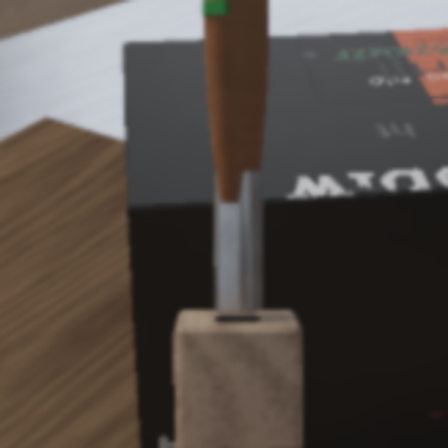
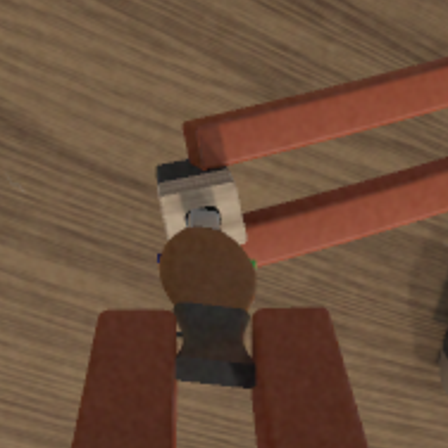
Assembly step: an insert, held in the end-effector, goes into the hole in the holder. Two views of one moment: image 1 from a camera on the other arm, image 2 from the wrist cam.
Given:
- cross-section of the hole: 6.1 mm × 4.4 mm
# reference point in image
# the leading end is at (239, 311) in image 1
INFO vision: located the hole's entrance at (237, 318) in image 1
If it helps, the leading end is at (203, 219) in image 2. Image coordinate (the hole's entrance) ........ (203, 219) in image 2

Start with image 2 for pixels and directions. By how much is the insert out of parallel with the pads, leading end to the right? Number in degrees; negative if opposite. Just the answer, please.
-1
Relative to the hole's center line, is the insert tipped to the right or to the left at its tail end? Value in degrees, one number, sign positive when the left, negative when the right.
2
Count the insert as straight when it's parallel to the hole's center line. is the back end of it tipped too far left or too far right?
left
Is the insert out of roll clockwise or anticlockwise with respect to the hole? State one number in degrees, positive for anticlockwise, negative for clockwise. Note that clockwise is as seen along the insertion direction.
-19
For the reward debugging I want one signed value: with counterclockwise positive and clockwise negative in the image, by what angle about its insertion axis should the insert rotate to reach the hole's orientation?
19°
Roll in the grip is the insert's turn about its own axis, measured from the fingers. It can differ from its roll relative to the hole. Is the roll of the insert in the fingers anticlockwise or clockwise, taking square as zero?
clockwise
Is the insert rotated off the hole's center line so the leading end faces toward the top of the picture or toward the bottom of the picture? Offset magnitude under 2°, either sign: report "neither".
neither
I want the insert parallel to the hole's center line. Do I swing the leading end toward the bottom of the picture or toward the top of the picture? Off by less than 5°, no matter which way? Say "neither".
neither
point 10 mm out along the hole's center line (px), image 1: (237, 217)
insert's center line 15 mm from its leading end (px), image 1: (238, 159)
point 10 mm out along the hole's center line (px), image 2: (206, 232)
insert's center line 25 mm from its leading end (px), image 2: (206, 256)
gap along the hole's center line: 0.7 mm
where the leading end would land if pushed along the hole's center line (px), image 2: (203, 219)
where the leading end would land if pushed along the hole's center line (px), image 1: (239, 318)
